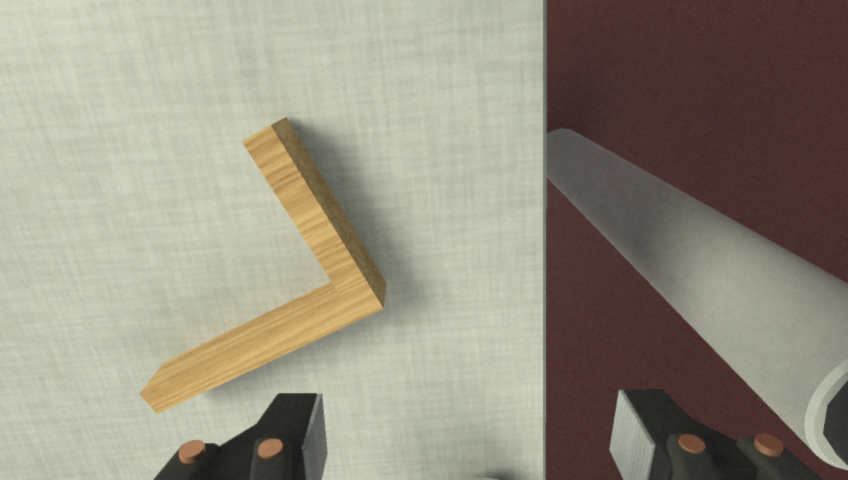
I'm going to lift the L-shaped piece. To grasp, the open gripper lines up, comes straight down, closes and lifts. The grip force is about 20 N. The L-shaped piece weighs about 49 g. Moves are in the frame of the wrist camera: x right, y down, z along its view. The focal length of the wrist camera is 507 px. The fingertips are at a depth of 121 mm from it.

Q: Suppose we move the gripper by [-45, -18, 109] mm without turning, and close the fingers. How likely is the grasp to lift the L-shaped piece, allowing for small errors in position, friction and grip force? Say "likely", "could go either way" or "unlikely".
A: unlikely

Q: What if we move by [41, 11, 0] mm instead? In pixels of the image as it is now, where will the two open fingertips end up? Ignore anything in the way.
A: [495, 467] and [783, 464]

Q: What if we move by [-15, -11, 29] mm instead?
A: [294, 350] and [527, 348]

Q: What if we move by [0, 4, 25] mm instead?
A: [342, 404] and [580, 401]

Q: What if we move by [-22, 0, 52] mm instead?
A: [290, 368] and [491, 365]
